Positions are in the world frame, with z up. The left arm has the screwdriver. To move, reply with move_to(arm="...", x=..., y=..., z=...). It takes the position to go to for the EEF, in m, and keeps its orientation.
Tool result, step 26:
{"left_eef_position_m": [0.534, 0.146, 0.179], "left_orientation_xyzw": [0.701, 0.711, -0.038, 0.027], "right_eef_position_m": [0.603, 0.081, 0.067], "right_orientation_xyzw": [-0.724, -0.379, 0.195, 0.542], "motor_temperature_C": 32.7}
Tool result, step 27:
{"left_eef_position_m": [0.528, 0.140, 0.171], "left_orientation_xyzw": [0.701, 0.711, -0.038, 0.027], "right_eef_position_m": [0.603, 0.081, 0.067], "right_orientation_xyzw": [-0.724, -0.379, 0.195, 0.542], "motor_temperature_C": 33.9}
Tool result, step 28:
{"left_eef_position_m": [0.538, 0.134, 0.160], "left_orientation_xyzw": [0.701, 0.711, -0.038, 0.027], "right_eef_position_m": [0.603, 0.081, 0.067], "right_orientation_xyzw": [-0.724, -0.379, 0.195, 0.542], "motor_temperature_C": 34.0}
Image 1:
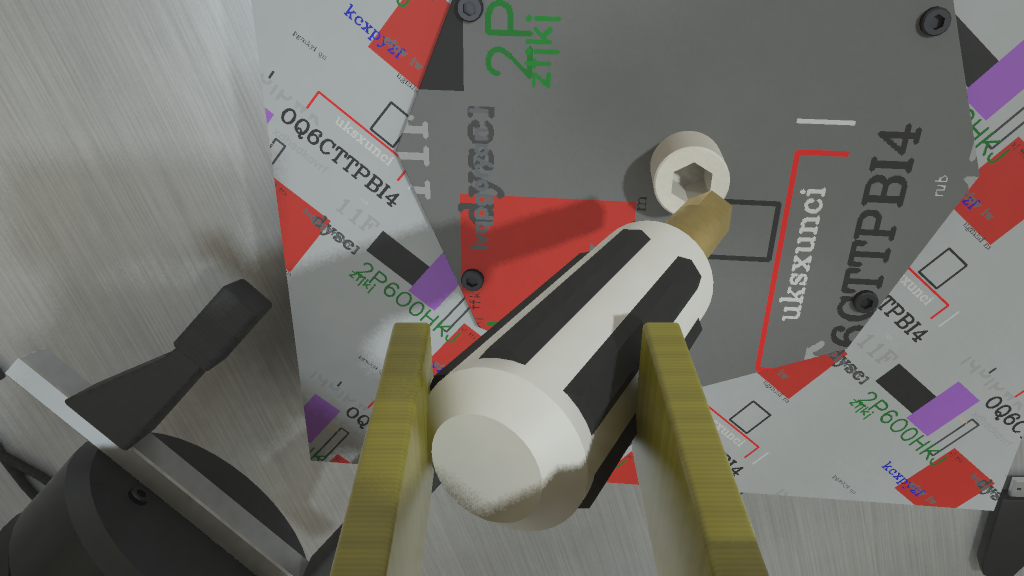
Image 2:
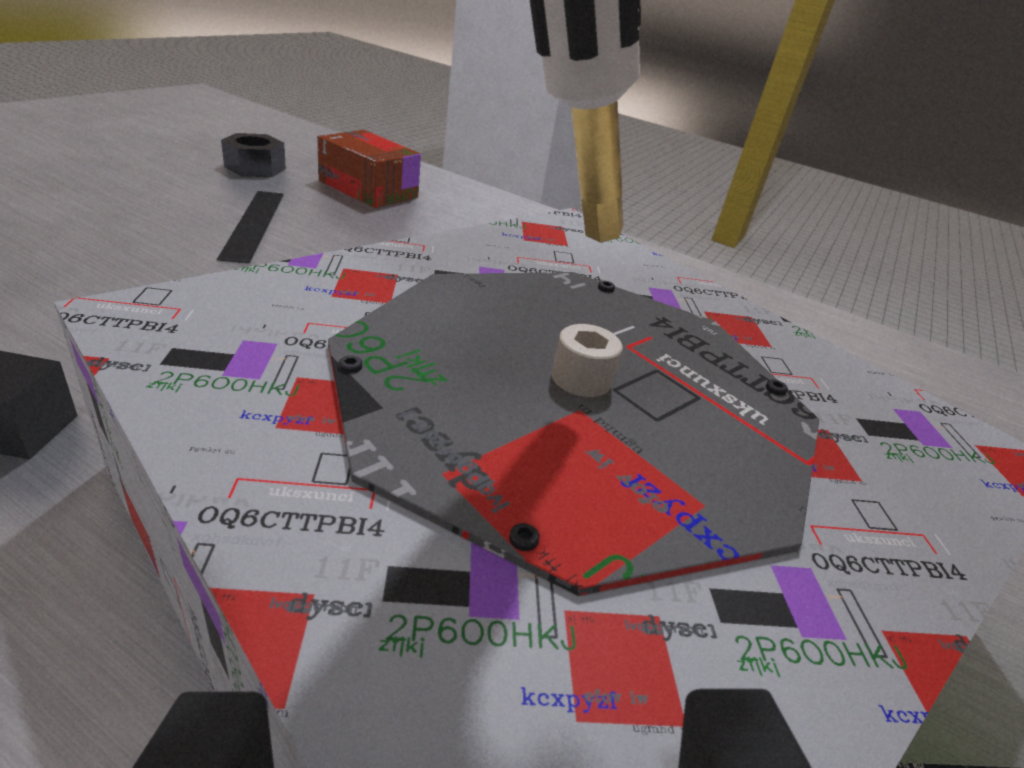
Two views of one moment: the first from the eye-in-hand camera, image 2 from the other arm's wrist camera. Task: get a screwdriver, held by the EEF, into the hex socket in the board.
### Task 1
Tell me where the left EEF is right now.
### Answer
[0.538, 0.134, 0.160]

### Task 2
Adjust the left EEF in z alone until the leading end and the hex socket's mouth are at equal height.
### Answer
move_to(arm="left", x=0.538, y=0.134, z=0.134)

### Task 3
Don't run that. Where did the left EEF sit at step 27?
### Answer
[0.528, 0.140, 0.171]

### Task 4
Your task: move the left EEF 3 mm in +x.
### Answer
move_to(arm="left", x=0.541, y=0.134, z=0.160)
